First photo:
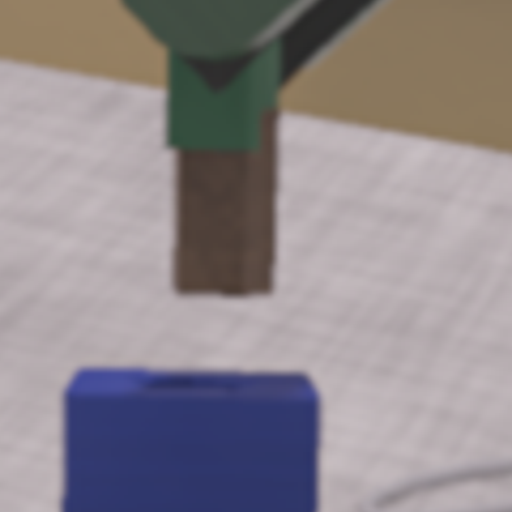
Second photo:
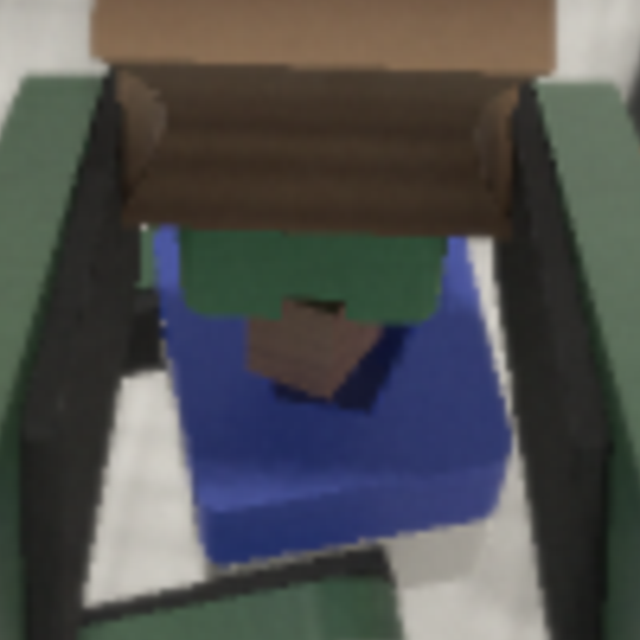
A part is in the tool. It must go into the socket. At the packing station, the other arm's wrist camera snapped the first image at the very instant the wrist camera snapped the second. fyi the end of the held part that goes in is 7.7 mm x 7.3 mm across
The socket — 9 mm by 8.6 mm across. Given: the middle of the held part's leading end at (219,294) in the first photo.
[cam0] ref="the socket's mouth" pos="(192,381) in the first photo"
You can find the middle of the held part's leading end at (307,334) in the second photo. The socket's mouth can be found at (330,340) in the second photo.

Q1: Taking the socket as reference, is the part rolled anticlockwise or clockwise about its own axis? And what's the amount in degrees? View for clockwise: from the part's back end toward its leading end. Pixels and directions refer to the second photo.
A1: 12° clockwise

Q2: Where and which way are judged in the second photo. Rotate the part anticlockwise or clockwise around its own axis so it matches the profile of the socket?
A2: anticlockwise

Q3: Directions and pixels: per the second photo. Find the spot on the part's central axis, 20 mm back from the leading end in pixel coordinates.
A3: (314,191)

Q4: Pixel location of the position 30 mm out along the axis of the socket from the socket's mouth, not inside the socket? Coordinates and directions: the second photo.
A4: (345,124)

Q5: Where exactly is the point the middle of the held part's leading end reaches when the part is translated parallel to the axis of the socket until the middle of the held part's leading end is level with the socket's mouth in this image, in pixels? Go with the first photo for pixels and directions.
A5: (216,385)

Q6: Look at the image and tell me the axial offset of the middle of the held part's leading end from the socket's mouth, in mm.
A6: 6.5

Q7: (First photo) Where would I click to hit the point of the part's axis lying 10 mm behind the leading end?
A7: (222,152)

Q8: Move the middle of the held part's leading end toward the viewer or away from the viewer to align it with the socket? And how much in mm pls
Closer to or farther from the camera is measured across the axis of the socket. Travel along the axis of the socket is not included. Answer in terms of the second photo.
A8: 2.1 mm away

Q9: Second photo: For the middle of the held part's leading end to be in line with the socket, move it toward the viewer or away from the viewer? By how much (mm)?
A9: 2.1 mm away

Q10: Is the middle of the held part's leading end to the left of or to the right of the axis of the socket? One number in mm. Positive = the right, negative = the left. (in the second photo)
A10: -1.3

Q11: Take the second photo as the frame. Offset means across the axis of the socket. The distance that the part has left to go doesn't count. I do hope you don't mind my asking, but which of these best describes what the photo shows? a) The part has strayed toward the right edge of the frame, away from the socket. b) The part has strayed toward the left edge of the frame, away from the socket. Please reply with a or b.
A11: b

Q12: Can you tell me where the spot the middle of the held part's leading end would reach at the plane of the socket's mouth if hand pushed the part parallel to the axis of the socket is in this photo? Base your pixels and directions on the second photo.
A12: (305,374)

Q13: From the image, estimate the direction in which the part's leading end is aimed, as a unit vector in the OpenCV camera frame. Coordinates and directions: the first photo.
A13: [-0.02, 0.99, 0.13]
